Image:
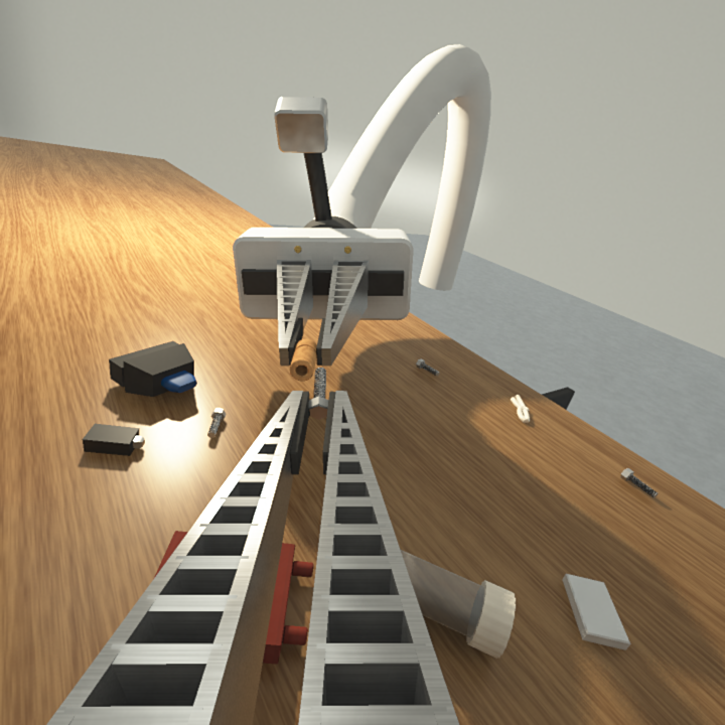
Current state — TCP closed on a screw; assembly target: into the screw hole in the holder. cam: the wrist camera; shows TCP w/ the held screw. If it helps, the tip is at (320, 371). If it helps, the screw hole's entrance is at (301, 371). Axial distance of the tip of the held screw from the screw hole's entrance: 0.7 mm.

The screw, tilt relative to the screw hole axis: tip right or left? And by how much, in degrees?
left, 5.1°

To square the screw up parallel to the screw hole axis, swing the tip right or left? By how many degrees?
right, 5.1°

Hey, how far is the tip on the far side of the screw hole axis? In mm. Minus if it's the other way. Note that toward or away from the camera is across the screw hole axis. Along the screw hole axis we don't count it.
-2

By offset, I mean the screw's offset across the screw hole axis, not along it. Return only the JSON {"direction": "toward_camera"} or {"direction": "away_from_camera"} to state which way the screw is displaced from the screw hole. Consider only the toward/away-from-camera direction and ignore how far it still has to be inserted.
{"direction": "toward_camera"}

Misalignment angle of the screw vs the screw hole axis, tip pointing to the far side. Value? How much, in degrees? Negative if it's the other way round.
-13.2

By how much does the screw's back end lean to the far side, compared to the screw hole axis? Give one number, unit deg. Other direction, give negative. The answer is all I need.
+13.2

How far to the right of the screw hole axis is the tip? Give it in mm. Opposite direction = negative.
+8

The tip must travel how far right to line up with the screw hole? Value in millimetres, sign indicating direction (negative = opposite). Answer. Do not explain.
-8
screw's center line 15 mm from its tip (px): (319, 396)
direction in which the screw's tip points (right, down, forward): [-0.04, -0.65, 0.76]
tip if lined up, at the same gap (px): (301, 371)
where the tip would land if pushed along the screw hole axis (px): (320, 370)
